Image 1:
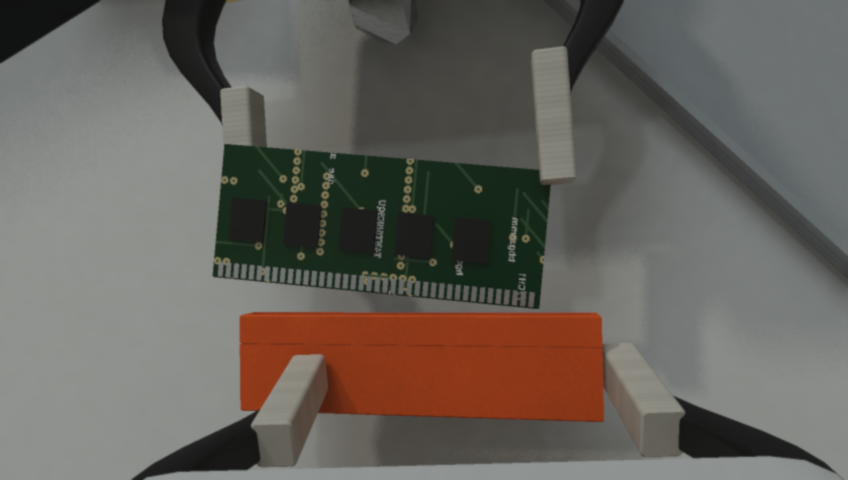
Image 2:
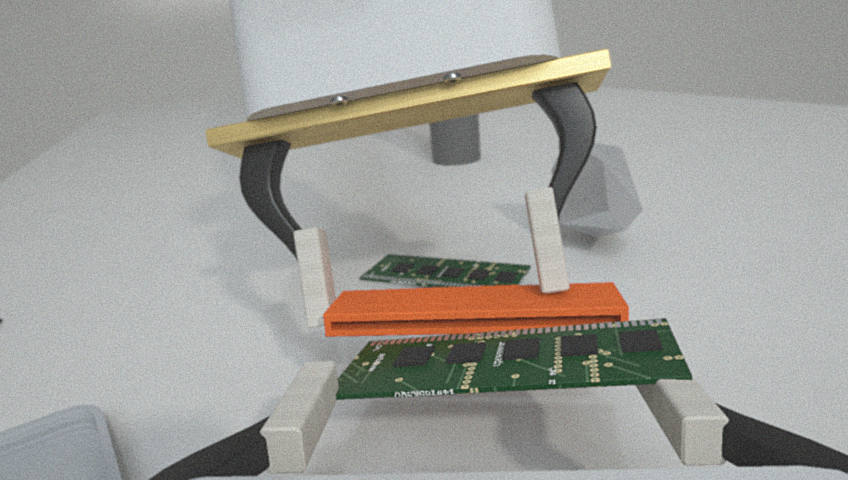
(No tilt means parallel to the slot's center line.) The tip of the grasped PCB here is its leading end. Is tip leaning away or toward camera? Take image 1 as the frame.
away
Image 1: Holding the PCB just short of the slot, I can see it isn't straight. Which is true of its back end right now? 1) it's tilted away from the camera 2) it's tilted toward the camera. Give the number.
2
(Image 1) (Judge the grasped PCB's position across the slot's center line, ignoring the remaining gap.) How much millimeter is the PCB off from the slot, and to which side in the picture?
10 mm to the left
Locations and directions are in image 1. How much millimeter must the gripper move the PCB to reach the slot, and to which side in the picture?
10 mm to the right
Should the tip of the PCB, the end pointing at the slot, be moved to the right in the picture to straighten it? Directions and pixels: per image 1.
Yes
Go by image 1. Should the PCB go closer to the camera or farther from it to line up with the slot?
Closer
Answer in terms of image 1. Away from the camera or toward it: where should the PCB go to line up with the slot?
Toward it
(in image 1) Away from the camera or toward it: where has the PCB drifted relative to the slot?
Away from it
